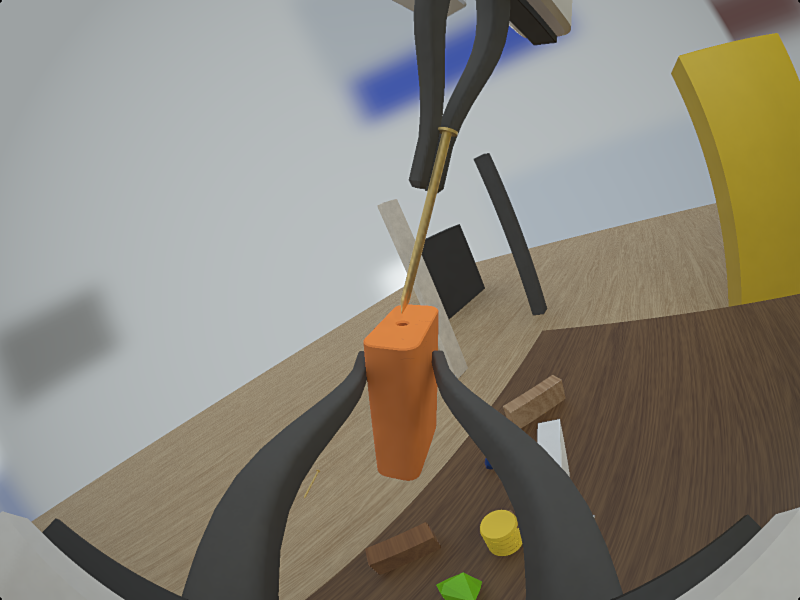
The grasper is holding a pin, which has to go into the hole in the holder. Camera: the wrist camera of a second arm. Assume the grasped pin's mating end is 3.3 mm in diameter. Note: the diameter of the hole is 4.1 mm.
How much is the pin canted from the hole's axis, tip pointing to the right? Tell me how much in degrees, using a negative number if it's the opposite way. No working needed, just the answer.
-16
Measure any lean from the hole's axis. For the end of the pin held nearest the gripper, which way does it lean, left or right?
right
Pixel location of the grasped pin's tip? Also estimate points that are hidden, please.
(401, 313)
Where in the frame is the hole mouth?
(402, 323)
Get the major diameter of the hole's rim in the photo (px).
11 px
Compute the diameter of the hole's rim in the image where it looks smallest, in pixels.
4 px
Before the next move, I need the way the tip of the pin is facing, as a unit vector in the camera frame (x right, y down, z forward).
[-0.23, 0.93, 0.29]
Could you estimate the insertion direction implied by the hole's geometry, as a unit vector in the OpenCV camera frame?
[0.04, 0.95, 0.30]
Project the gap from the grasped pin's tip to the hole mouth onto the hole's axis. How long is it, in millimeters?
3.8 mm
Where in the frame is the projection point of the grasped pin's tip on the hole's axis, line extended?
(401, 313)
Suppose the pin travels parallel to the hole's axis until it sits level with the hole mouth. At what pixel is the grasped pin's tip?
(402, 323)
